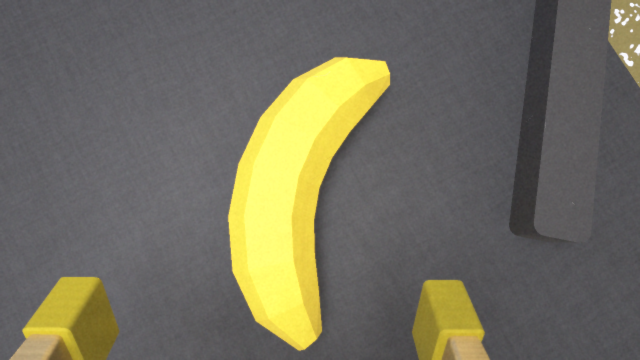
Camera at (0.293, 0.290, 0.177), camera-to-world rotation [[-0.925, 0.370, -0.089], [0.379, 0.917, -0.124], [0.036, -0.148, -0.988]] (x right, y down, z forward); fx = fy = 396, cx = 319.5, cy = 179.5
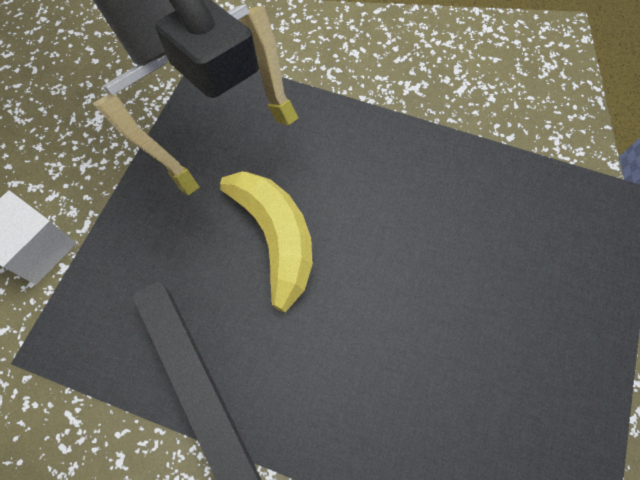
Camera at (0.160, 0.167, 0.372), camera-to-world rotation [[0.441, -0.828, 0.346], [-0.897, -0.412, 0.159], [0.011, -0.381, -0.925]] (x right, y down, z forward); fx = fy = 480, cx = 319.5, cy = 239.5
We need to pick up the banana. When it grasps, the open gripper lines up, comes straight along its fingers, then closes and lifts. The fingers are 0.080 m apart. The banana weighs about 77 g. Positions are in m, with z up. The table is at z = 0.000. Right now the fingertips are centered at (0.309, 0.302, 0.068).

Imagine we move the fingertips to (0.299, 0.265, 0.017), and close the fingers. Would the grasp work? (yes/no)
yes

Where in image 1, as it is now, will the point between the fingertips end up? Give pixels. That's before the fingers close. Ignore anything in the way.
(270, 188)

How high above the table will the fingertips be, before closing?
0.017 m
